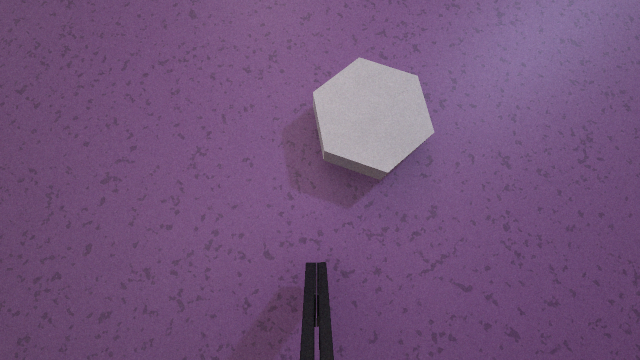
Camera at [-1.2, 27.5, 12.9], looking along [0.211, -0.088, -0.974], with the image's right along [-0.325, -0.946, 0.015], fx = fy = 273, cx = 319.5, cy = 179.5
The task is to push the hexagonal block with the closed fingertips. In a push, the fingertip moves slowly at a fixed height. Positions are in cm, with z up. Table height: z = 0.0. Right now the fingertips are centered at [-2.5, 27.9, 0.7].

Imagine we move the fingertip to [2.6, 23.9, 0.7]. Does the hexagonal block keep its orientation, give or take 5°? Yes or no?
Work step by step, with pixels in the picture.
The push goes from [316, 276] to [361, 139].
In the picture, it goes mostly up.
The center of mass is at [369, 118].
The push's line passes through the center of mass.
Pushing up, through the center of mass, slides it with almost no turn.
Answer: Yes
